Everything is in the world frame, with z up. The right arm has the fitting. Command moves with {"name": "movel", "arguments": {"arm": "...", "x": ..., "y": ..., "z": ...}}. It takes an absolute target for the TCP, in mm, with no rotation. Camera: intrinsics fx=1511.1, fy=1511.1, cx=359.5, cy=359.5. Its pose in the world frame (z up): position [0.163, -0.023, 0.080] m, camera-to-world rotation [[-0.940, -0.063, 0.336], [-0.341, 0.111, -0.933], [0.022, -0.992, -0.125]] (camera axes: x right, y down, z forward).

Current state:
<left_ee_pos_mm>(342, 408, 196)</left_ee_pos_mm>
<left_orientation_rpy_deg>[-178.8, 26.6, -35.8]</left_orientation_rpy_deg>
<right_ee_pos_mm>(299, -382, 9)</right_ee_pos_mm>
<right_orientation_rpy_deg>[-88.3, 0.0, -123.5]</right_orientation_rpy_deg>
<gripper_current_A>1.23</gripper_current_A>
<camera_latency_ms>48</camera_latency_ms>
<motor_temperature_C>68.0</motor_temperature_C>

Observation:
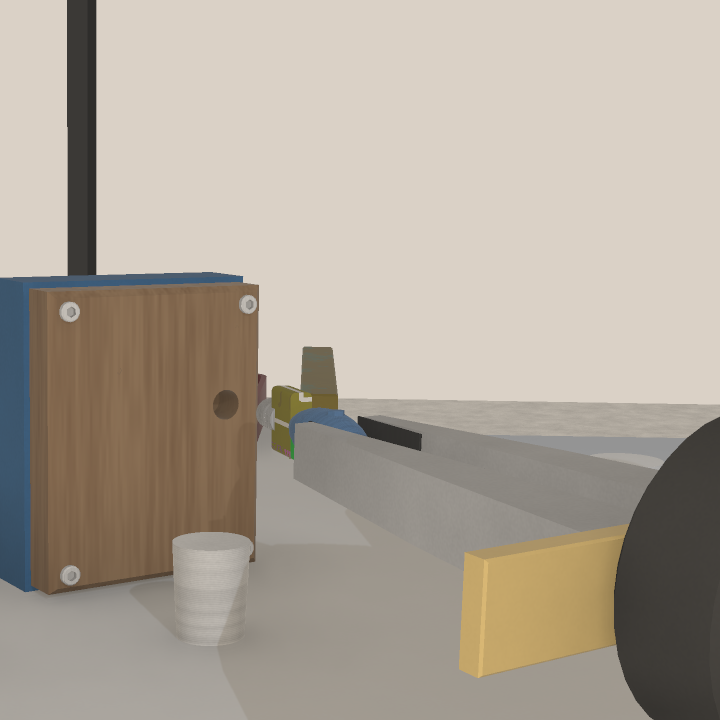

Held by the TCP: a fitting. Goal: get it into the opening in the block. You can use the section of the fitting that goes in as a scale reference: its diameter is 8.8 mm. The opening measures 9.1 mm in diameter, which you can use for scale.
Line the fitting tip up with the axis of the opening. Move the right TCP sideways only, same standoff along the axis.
{"name": "movel", "arguments": {"arm": "right", "x": 301, "y": -379, "z": 9}}

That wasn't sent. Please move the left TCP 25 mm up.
{"name": "movel", "arguments": {"arm": "left", "x": 342, "y": 408, "z": 221}}
